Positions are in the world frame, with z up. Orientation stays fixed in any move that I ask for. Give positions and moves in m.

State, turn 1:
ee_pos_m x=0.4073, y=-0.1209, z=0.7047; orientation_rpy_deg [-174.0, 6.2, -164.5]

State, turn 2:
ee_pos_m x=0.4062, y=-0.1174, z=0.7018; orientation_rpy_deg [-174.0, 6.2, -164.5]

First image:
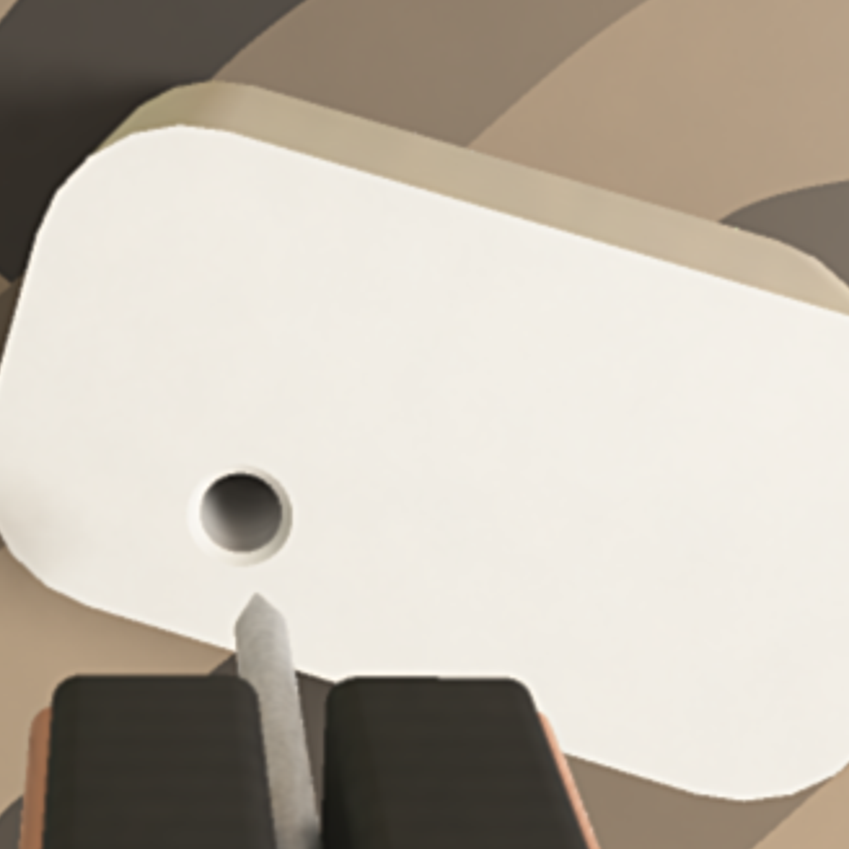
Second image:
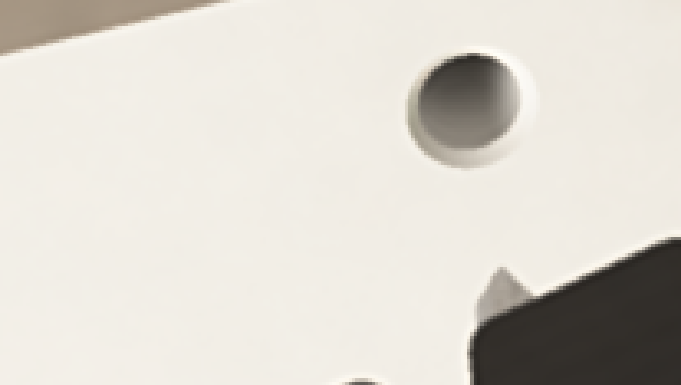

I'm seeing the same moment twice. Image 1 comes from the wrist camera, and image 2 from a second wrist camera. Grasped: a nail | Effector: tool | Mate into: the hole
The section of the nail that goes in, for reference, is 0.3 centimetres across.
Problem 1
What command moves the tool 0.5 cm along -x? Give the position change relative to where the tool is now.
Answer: x=-0.0050, y=0.0000, z=0.0000
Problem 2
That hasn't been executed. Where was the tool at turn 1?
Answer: x=0.4073, y=-0.1209, z=0.7047
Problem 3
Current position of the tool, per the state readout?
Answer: x=0.4062, y=-0.1174, z=0.7018
